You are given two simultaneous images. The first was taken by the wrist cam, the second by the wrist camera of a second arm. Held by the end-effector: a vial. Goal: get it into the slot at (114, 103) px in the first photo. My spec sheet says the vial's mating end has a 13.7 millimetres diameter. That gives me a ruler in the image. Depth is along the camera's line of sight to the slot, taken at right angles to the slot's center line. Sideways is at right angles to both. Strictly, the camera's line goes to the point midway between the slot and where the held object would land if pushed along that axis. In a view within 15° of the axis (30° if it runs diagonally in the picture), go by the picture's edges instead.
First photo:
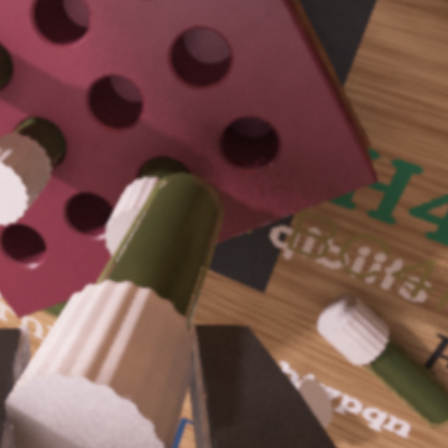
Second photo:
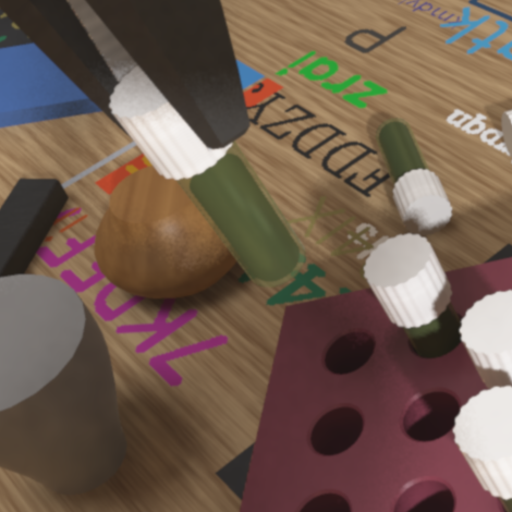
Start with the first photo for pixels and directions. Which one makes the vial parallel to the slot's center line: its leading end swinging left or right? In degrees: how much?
Left, 4°
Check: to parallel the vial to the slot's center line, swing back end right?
Yes
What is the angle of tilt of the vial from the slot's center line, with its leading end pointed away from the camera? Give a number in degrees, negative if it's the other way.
0
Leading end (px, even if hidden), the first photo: [186, 205]
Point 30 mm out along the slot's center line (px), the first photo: [76, 153]
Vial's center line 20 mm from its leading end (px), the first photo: [158, 270]
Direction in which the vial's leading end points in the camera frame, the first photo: [0.25, -0.34, 0.91]
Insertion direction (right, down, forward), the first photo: [0.19, -0.38, 0.90]
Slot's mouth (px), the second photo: [430, 414]
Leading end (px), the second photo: [279, 265]
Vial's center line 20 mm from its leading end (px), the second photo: [234, 201]
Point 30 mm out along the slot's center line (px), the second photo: [382, 336]
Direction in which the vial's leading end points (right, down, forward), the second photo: [0.33, 0.52, 0.79]
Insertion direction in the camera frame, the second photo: [0.36, 0.57, 0.74]
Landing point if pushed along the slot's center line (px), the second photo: [359, 380]
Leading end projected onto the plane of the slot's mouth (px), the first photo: [212, 116]
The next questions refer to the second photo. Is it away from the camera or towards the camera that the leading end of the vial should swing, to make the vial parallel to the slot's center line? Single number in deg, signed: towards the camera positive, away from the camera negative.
4
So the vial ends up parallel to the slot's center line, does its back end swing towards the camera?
No
